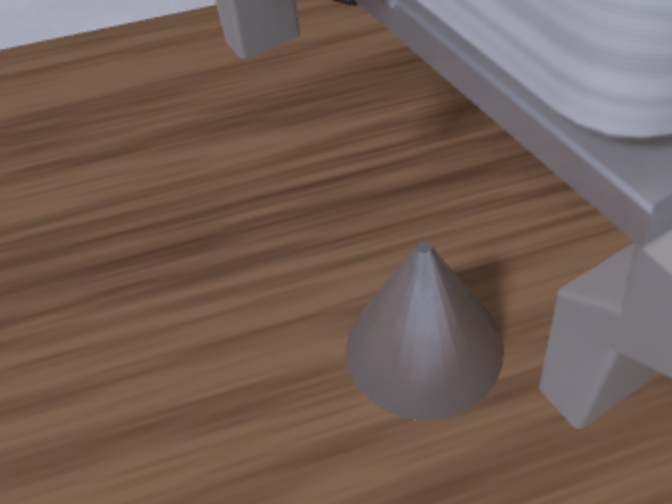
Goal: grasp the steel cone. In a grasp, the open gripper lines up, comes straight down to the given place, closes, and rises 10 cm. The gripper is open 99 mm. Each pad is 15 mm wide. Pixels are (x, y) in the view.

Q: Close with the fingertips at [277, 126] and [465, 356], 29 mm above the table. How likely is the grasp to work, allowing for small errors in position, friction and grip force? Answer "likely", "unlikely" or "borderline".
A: borderline
